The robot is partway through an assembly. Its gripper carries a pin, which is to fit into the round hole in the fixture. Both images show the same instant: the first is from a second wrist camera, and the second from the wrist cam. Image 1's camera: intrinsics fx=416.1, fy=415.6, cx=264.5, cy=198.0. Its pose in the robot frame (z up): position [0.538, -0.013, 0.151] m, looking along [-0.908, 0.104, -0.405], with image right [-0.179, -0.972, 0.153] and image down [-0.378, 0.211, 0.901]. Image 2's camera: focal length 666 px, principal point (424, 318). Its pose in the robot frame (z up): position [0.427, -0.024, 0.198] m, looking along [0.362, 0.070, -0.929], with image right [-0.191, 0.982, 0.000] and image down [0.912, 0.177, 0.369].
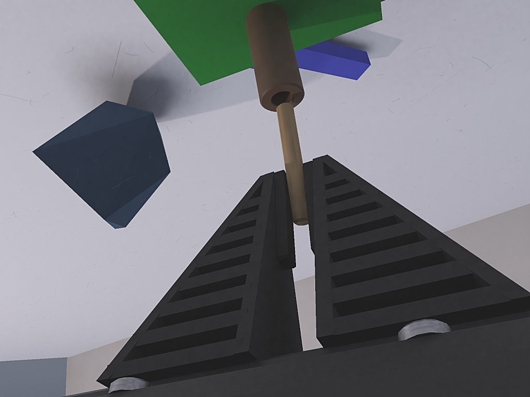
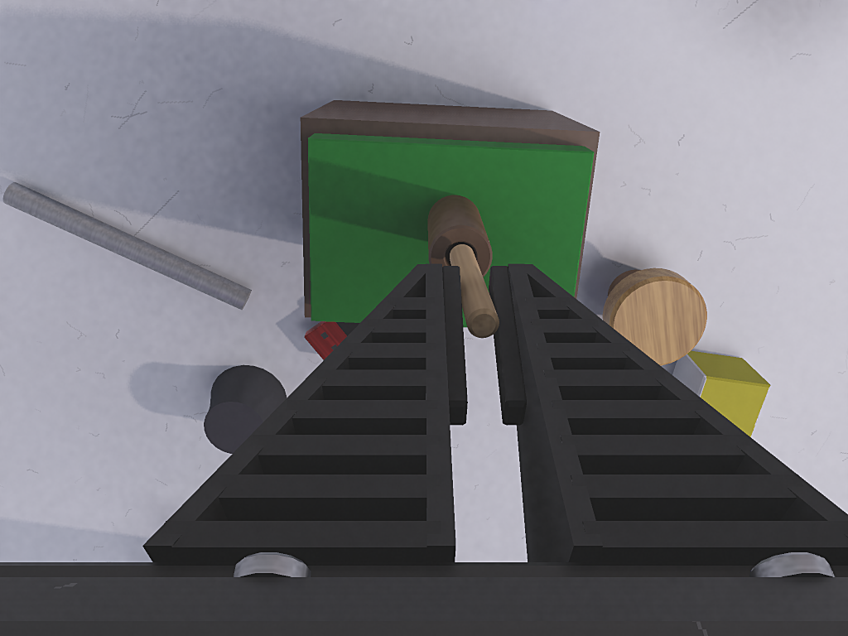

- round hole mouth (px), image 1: (282, 99)
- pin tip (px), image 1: (284, 106)
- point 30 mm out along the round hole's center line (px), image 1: (307, 215)
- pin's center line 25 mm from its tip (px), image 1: (300, 202)
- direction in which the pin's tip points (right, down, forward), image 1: [-0.11, -0.91, 0.40]
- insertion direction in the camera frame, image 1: [-0.15, -0.90, 0.40]
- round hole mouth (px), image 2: (460, 257)
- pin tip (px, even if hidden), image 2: (461, 255)
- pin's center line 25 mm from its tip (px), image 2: (479, 311)
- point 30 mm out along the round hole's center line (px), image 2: (472, 325)
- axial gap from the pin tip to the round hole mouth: 1.6 mm
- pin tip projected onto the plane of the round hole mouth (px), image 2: (460, 252)
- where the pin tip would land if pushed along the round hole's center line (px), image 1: (283, 101)
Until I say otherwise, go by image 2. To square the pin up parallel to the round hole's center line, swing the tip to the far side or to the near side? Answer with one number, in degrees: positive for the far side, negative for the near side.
1
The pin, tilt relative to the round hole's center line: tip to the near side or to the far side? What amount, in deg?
near side, 1°
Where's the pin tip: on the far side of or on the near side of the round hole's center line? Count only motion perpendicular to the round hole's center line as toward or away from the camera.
near side
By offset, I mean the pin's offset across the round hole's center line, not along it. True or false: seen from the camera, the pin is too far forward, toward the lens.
True
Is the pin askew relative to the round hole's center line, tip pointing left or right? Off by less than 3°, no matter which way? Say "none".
none
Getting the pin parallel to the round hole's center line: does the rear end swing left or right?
left
